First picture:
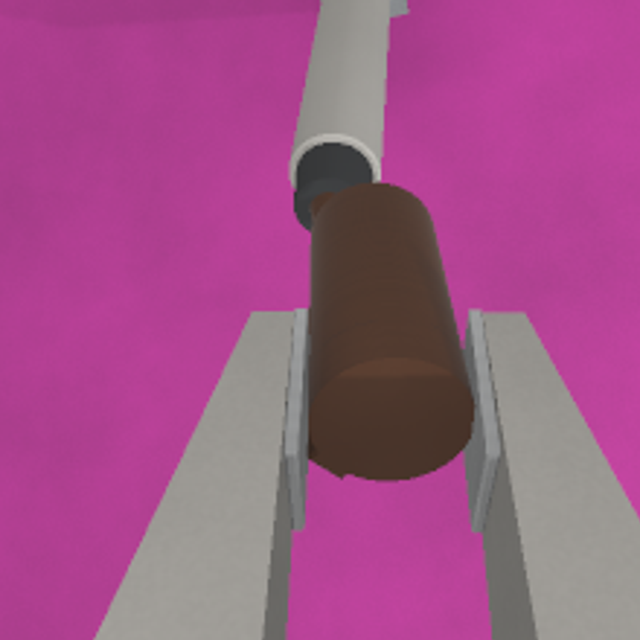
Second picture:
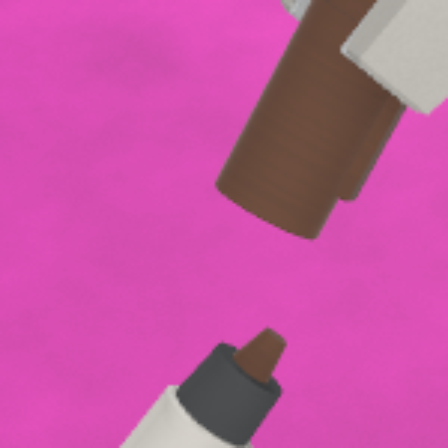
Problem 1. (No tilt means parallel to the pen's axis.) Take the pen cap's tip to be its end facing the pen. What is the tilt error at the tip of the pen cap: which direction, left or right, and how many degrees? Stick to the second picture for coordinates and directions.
Right, 10°
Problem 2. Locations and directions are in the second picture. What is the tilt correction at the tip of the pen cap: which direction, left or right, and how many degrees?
Left, 10°
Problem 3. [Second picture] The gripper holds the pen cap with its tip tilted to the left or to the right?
The tip is tilted to the right.
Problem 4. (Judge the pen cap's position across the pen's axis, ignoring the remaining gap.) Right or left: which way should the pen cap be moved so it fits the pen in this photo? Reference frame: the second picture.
right
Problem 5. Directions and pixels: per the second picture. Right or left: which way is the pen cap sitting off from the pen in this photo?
left
